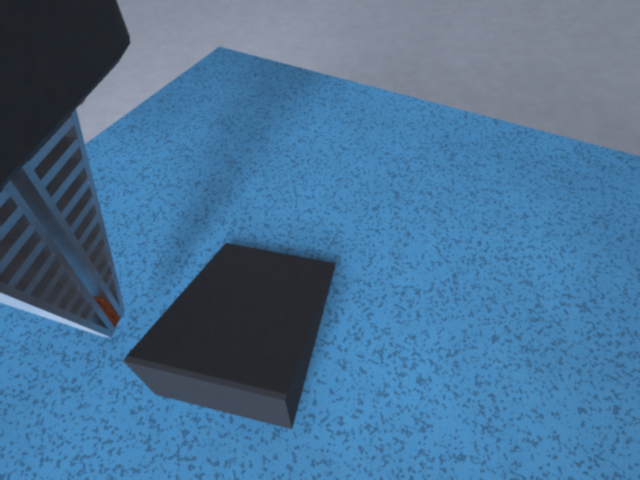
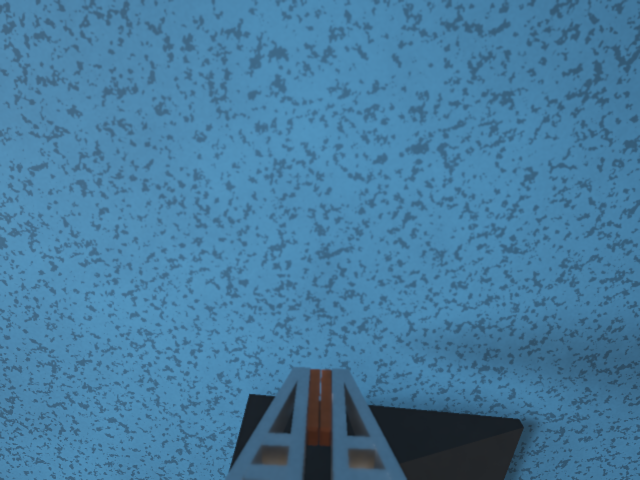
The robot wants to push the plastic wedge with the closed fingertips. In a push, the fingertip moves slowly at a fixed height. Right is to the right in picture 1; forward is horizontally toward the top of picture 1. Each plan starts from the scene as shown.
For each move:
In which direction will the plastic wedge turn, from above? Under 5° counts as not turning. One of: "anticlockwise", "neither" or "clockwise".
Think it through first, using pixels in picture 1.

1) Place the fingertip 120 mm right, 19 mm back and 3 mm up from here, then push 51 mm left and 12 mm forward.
Center of mass: [241, 334]
Path: [416, 363] to [281, 334]
The line of the push goes through the center of mass.
That leaves almost no lever to turn it.
Answer: neither

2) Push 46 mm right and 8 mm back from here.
Center of mass: [241, 334]
Path: [113, 323] to [224, 339]
Looking along the push, its line passes 6 mm right of the center of mass.
Pushing on the right turns it counterclockwise.
Answer: anticlockwise

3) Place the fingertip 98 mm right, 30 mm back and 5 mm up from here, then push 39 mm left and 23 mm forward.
Center of mass: [241, 334]
Path: [361, 392] to [256, 334]
The line of the push goes through the center of mass.
That leaves almost no lever to turn it.
Answer: neither
